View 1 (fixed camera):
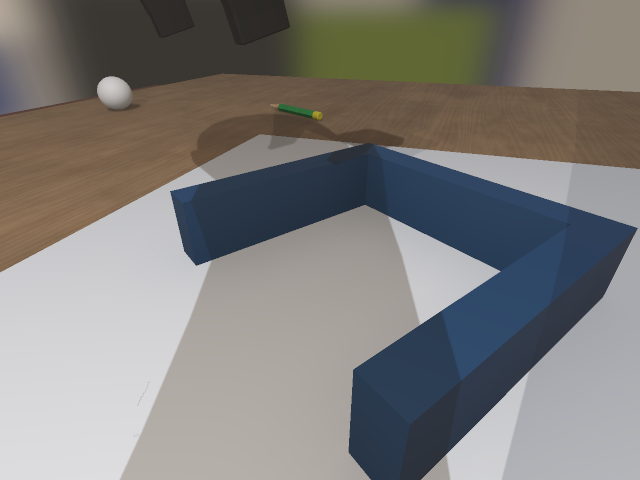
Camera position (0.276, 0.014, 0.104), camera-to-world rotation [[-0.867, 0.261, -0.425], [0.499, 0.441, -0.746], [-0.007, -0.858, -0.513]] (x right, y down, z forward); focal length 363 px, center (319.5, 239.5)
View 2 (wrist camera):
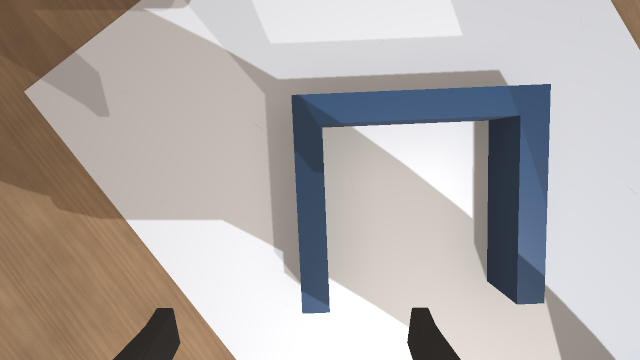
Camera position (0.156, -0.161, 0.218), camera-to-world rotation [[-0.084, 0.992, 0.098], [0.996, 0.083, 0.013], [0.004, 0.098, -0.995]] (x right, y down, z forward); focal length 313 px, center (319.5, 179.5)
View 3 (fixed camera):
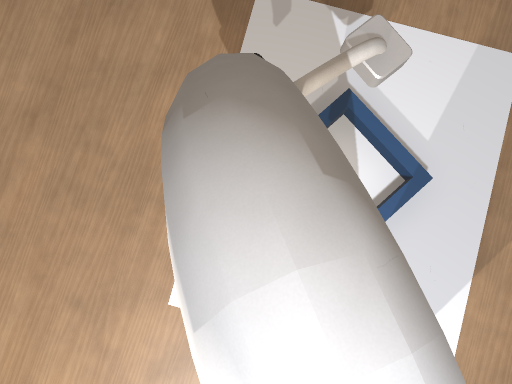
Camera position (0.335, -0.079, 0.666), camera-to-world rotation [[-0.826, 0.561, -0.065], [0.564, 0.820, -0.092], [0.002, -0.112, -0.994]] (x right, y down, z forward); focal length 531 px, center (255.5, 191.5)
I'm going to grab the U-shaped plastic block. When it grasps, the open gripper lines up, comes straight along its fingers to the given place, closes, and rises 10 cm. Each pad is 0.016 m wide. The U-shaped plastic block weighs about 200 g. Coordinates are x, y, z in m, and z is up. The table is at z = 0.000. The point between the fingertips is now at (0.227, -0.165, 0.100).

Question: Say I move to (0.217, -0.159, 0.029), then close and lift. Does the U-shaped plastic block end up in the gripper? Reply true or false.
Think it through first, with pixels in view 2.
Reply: Open fingertips: (239, 246) and (387, 246)
Their height above the table: 0.029 m
Way in: clear.
The fingers overlap it by 0.008 m from their tips.
Width at the pads: 0.017 m
Once gripped, the pads press on it head-on.
Weight: about 200 g
Center of mass: (413, 171)
The pads can hold that.
Answer: true

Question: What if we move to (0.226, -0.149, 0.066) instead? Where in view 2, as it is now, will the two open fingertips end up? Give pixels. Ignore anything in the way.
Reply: (239, 289) and (421, 288)

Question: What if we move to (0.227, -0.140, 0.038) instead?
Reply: (266, 270) and (420, 270)

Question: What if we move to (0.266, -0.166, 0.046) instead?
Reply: (216, 336) and (374, 336)
